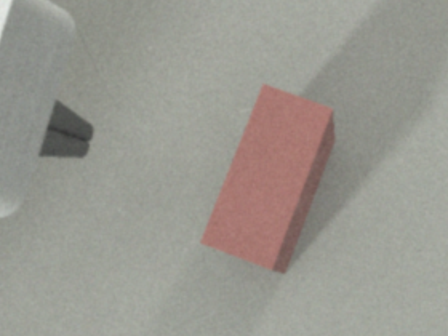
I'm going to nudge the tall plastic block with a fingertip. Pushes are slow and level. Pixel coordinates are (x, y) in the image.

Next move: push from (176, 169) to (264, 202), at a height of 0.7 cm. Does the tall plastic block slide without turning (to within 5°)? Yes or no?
No
